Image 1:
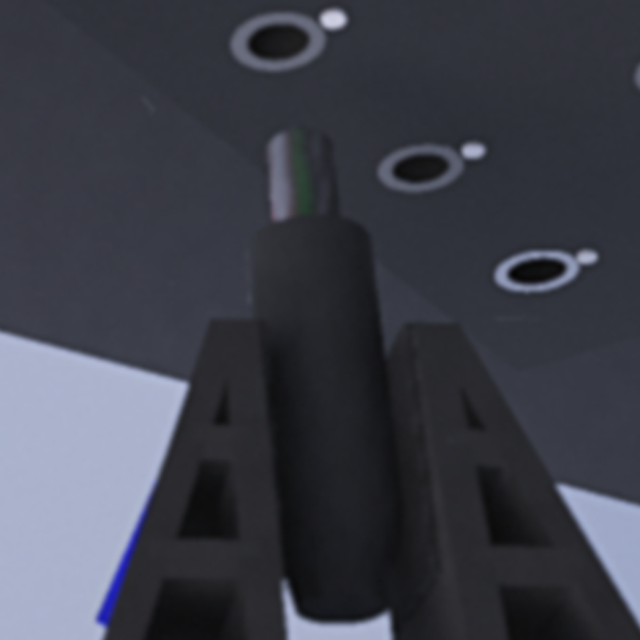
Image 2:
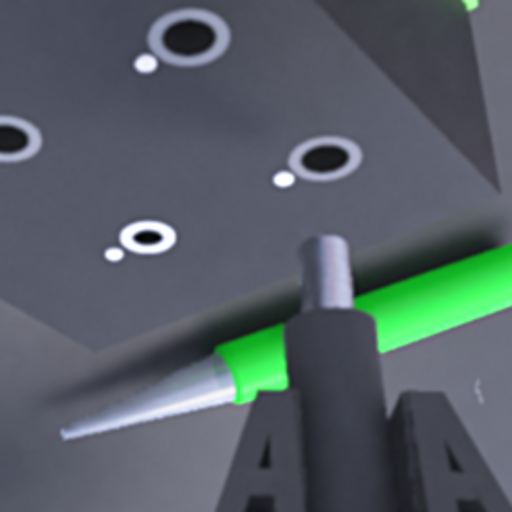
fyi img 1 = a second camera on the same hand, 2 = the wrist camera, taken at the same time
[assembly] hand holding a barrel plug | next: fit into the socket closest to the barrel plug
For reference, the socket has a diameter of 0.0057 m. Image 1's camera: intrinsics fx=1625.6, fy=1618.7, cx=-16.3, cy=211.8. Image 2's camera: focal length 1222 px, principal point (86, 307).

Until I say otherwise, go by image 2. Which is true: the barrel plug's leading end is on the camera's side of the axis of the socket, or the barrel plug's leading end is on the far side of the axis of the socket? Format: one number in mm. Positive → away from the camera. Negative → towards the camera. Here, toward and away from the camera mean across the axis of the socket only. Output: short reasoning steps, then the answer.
Image 2: tip at (322, 242), socket at (324, 158)
Image 1: tip at (299, 139), socket at (278, 42)
Let g be the gap along the axis, d the offset away from image 2's camera, and s the offset to the right in image 2
s ≈ -1.2 mm
In image 2 it looks 9.3 mm out along the axis: 0.8 g + 0.6 d = 9.3
In image 1 it looks 8.5 mm out along the axis: 0.79 g - 0.61 d + 0.01 s = 8.5
Solving: g = 11.2 mm, d = 0.6 mm
So: 0.6
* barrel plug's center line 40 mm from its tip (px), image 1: (339, 585)
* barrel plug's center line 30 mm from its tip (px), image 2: (344, 495)
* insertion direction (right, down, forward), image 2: [0.02, -0.86, 0.50]
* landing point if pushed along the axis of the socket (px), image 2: (315, 162)
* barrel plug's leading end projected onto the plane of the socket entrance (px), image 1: (290, 37)
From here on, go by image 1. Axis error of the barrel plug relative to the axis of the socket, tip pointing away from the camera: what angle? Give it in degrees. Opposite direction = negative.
2
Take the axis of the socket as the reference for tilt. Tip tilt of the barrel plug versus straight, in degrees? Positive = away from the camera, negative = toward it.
+2°
